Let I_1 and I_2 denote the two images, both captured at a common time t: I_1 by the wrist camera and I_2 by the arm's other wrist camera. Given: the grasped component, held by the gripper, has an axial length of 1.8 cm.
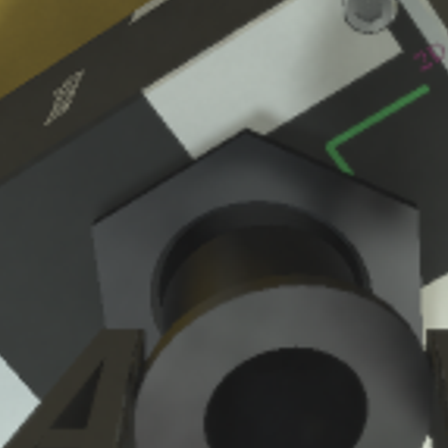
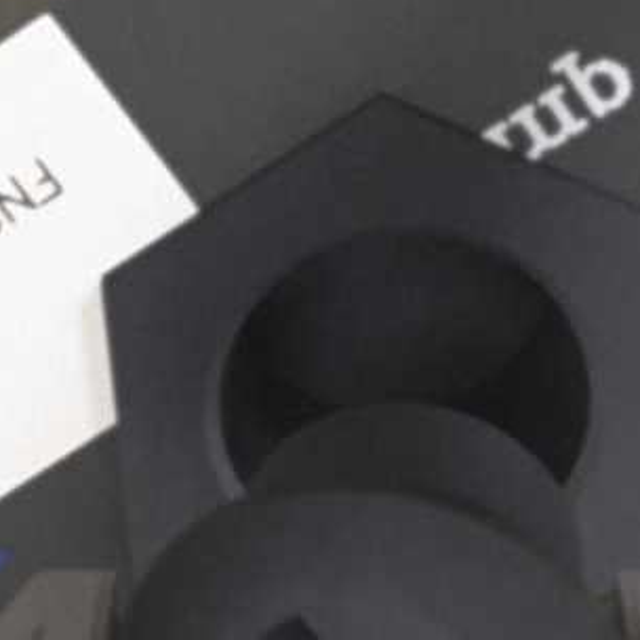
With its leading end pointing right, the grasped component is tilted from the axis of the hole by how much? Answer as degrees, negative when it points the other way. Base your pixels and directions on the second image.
10

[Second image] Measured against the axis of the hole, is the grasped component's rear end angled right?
no

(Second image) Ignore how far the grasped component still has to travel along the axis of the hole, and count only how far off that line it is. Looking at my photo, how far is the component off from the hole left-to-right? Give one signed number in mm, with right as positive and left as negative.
-1 mm

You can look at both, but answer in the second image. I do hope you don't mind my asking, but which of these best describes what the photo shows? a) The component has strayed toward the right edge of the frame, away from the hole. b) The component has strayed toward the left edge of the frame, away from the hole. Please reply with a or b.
b

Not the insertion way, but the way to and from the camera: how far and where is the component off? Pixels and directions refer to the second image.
5 mm too far from the camera

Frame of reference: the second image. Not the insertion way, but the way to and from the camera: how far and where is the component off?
5 mm too far from the camera

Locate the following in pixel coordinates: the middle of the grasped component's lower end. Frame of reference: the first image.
(260, 312)

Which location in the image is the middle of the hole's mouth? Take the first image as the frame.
(261, 299)

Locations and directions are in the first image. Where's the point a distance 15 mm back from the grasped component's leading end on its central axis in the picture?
(281, 397)

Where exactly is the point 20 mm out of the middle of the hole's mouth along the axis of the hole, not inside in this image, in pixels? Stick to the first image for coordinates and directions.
(253, 406)

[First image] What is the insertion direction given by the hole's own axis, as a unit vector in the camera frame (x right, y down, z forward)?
[0.03, -0.35, 0.94]

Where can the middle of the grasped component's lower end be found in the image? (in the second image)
(408, 562)

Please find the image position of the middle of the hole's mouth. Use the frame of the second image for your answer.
(406, 413)

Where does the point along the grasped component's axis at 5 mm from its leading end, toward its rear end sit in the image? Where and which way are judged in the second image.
(397, 605)

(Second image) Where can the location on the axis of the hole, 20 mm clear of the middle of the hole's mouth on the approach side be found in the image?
(425, 575)

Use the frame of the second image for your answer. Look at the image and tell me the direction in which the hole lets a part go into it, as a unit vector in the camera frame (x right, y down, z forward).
[-0.03, -0.30, 0.95]

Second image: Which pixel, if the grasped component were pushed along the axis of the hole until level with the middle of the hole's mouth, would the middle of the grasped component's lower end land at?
(399, 481)

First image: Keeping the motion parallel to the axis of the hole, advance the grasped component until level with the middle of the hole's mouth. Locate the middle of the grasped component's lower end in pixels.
(264, 263)

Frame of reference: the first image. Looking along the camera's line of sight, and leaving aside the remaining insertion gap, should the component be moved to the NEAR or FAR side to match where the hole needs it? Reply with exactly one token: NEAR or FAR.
FAR

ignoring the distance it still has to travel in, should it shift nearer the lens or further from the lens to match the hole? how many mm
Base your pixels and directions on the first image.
further from the lens, 5 mm

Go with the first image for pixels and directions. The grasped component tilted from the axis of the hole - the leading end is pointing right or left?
left

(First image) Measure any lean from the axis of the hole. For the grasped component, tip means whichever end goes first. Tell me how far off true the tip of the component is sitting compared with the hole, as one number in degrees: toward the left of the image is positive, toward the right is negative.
10°
